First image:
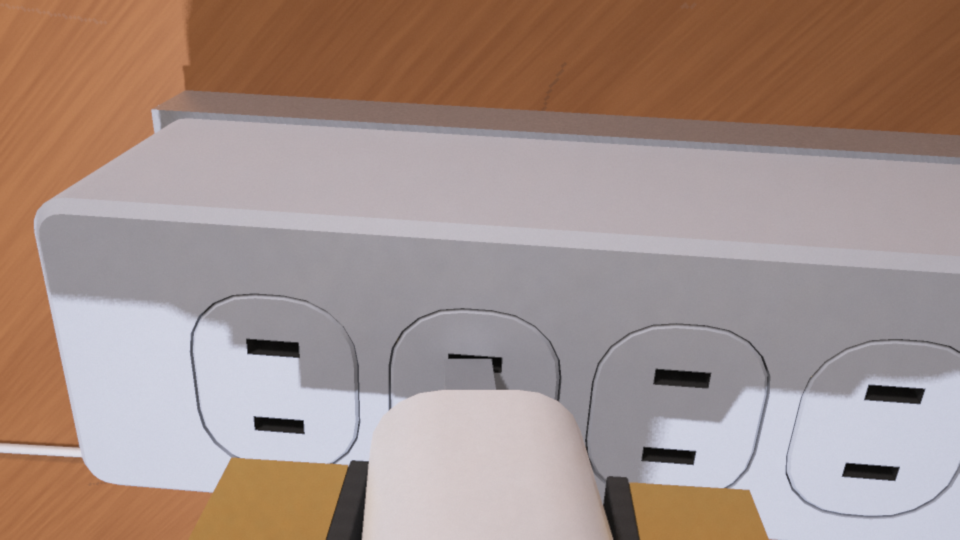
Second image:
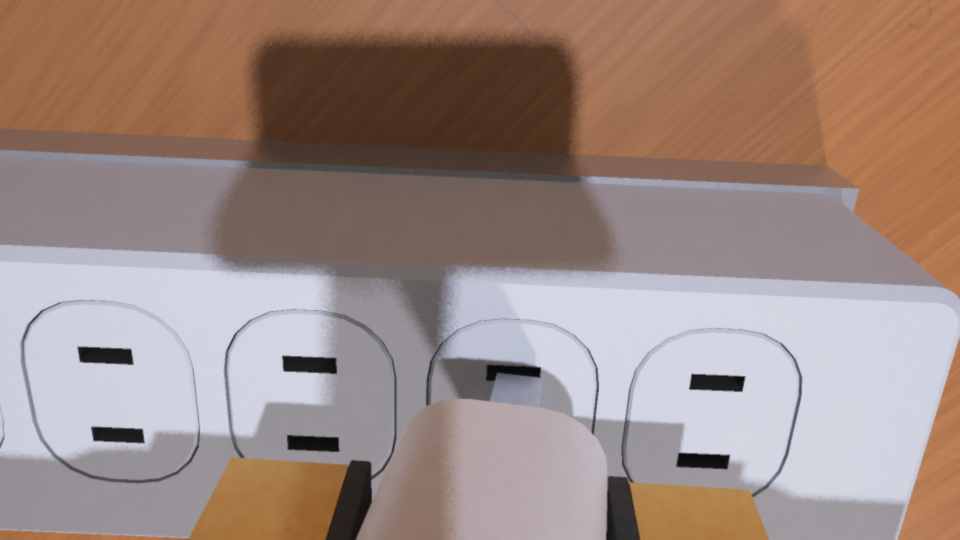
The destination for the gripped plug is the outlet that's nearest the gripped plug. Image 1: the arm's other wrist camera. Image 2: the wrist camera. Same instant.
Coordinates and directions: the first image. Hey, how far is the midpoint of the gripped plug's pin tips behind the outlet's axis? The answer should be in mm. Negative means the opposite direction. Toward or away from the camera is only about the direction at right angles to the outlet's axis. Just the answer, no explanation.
-0.3
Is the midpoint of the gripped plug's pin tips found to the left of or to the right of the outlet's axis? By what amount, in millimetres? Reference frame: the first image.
1.0 mm left
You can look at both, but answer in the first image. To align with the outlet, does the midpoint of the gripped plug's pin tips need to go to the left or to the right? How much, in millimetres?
1.0 mm right
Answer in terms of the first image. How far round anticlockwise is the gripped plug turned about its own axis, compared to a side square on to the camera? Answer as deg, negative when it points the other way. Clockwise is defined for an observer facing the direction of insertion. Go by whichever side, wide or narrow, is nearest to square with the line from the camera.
-6
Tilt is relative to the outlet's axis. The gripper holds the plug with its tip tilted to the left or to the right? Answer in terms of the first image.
The tip is tilted to the left.
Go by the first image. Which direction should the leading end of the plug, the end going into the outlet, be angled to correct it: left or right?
right
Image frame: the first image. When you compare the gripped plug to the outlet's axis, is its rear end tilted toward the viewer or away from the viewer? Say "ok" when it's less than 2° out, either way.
ok
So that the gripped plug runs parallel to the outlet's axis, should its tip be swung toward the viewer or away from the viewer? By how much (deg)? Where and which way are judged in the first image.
1° toward
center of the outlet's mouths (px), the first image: (473, 402)
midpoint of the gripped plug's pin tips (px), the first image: (465, 402)
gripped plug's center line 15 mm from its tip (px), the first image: (472, 473)
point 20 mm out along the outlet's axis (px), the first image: (458, 502)
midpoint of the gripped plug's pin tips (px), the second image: (517, 419)
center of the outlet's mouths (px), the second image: (510, 413)
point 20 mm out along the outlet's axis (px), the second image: (514, 509)
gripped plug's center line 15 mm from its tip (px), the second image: (503, 488)
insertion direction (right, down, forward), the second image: [0.02, -0.39, 0.92]
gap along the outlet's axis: 0.6 mm
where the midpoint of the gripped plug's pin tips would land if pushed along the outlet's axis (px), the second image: (517, 416)
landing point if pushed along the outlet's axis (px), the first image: (466, 400)
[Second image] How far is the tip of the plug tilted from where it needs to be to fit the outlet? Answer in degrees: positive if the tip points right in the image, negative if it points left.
+8°
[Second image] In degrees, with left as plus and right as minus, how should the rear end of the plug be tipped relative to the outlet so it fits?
-8°
